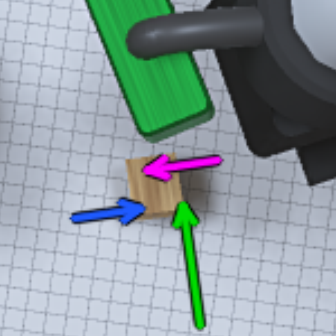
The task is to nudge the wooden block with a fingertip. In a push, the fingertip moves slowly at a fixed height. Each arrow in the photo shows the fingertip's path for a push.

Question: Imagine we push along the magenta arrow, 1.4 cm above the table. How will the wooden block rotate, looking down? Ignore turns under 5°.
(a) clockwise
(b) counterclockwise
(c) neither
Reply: b
